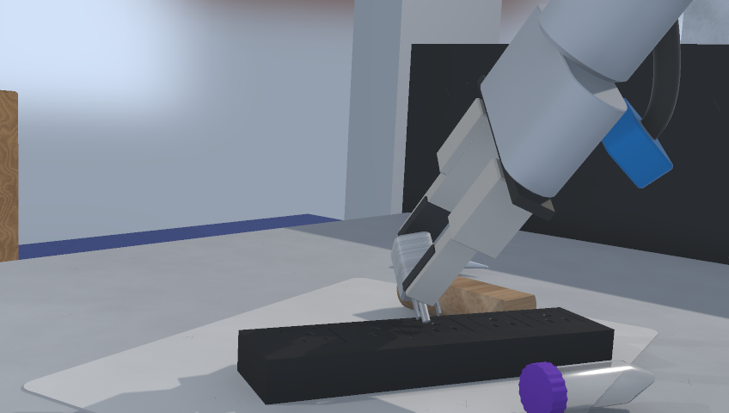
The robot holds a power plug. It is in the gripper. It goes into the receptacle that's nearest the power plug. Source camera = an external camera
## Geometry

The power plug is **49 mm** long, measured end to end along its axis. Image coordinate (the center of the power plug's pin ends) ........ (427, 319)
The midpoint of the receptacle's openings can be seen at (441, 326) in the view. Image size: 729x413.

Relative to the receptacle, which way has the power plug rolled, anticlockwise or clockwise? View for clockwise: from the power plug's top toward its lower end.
Clockwise
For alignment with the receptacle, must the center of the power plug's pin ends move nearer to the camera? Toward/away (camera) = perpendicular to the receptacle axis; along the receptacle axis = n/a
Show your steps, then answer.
Lower end at (427, 319), receptacle at (441, 326)
Gap along the axis ≈ 5.7 mm
Pushed straight in, it lands at (427, 328)
Its miss has a component of 3.1 px nearer to the camera
Scale that way ≈ 0.46 px/mm
Offset = 3.1 / 0.46 = 6.7 mm
Final answer: No
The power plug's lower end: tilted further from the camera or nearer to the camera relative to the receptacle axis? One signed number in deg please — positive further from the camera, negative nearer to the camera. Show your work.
If it were straight, the power plug would be seen about 75° from end-on
It's seen about 105° from end-on
Its top leans 105 - 75 = 30° further from the camera, so its lower end points nearer to the camera
Final answer: -30
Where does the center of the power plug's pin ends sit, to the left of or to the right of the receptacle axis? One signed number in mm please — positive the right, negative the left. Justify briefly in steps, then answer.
Lower end at (427, 319), receptacle at (441, 326)
Gap along the axis ≈ 5.7 mm
Pushed straight in, it lands at (427, 328)
Its miss has a component of 13.6 px to the left
Scale that way ≈ 1.7 px/mm
Offset = 13.6 / 1.7 = 8.0 mm
Final answer: -8.0
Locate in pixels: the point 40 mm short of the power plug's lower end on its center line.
(412, 256)
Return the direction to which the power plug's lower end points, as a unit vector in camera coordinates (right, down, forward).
[0.20, 0.89, -0.41]
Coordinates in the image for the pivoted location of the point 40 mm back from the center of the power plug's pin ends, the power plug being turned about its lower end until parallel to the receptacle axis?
(432, 252)
